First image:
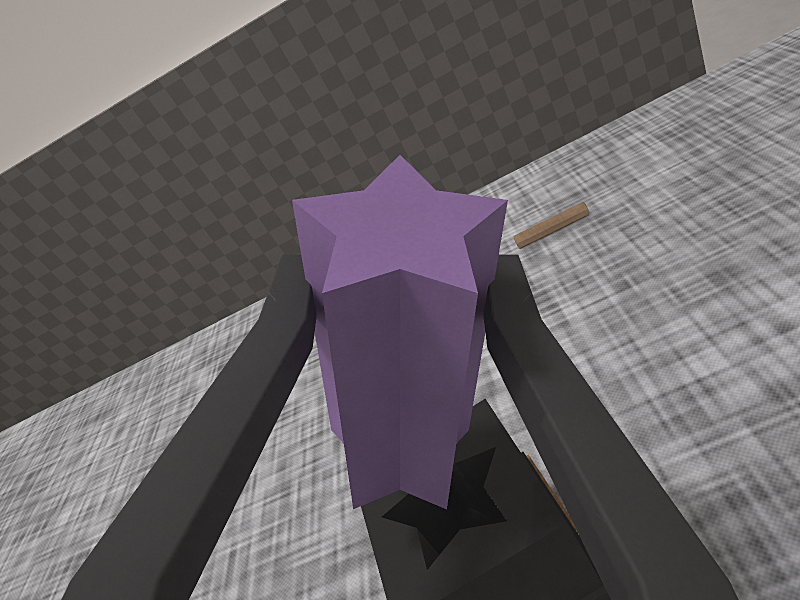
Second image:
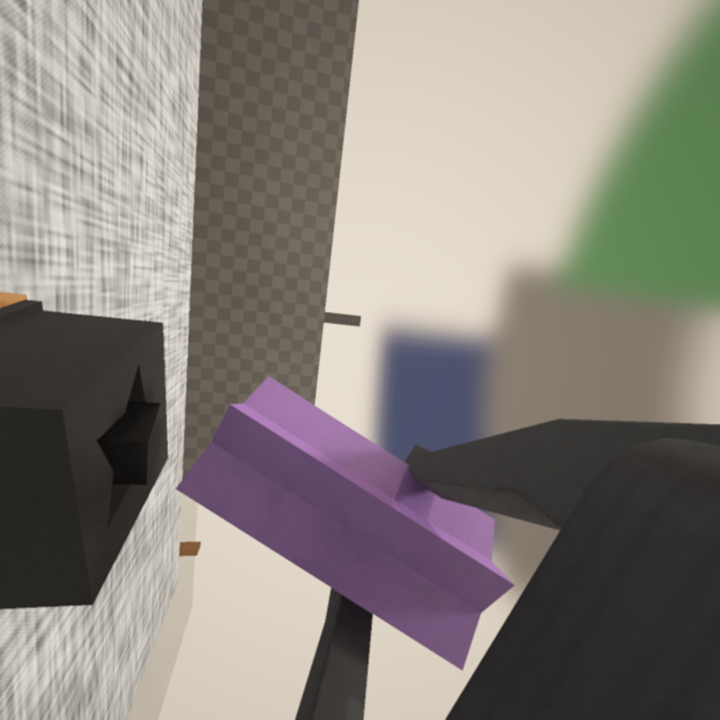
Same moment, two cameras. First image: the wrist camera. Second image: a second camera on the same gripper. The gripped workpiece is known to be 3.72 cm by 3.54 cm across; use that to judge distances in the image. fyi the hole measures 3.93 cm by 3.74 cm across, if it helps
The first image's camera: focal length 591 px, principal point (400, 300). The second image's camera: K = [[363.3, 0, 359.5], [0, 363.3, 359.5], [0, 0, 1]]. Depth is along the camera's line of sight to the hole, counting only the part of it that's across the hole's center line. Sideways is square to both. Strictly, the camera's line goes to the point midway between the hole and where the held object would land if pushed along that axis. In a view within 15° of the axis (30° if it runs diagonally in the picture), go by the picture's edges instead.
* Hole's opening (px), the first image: (445, 498)
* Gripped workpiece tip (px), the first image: (399, 450)
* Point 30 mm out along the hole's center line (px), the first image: (397, 433)
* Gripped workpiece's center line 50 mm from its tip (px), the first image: (399, 331)
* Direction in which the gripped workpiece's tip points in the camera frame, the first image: [0.00, 0.67, 0.74]
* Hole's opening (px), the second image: (133, 442)
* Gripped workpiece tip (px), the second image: (226, 433)
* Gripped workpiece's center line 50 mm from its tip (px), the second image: (380, 531)
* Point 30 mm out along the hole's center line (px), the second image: (253, 446)
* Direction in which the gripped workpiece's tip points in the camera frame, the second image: [-0.84, -0.54, 0.00]
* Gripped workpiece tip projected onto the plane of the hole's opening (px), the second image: (135, 429)
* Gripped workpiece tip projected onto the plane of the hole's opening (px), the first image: (436, 497)

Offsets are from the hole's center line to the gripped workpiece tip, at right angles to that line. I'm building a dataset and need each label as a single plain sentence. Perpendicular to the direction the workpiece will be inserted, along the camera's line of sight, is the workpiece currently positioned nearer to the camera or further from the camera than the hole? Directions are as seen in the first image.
It is positioned further from the camera.

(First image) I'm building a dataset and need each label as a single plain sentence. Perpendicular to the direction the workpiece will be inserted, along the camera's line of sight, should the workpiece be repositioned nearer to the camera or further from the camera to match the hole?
It should be repositioned nearer to the camera.

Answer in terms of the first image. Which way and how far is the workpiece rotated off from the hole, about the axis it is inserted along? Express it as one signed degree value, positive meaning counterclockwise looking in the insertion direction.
-20.2°

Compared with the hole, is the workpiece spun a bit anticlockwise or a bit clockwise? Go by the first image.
clockwise

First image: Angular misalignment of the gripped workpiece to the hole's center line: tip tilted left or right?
Left

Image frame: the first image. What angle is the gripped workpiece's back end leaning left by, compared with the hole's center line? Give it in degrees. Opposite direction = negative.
-17.0

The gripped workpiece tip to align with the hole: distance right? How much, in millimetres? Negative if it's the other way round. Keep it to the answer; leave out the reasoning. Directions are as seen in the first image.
2

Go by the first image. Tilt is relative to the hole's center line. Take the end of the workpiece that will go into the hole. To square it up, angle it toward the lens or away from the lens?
Toward the lens

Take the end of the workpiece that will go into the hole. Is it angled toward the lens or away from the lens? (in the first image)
Away from the lens

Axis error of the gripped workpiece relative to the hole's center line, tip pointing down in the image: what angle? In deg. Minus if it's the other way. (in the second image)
-29.2
